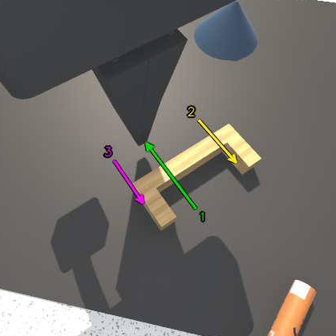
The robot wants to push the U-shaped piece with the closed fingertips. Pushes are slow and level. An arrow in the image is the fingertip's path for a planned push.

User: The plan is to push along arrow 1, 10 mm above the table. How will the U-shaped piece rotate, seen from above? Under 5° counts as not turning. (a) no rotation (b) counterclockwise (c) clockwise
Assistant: c
